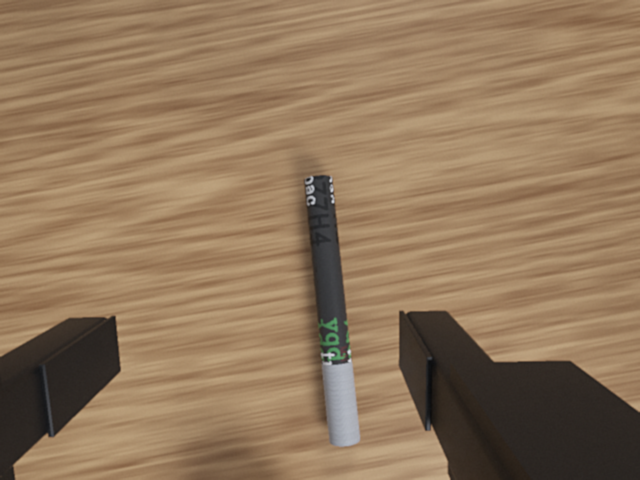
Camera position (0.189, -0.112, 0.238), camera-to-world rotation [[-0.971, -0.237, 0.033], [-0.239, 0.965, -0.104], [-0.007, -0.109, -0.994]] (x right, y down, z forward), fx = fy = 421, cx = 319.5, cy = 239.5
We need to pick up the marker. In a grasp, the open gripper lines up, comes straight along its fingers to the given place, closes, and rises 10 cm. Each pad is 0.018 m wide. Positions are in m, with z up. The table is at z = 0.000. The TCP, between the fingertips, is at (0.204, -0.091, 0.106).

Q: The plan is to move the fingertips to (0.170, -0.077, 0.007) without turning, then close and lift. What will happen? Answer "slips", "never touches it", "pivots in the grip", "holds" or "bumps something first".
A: holds

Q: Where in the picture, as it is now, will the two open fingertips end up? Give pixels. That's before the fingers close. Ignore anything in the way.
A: (260, 360) and (421, 357)

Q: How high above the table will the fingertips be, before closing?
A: 0.007 m
